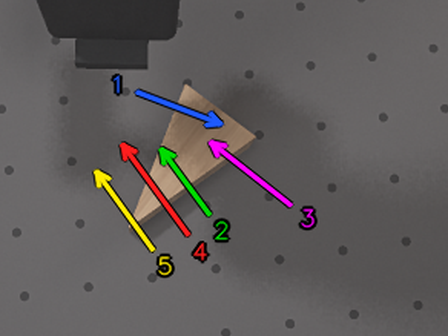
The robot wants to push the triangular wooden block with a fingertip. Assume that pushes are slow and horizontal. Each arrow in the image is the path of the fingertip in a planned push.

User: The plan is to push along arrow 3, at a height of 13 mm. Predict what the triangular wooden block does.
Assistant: It slides, and turns counterclockwise by about 30° (seen from above).
